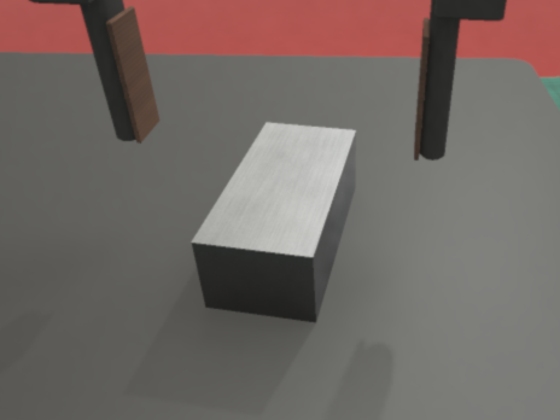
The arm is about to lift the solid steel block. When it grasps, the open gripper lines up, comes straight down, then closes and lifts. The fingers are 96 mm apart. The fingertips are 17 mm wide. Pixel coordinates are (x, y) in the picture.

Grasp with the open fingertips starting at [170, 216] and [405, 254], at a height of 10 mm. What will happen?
It's held firmly, and lifts cleanly.
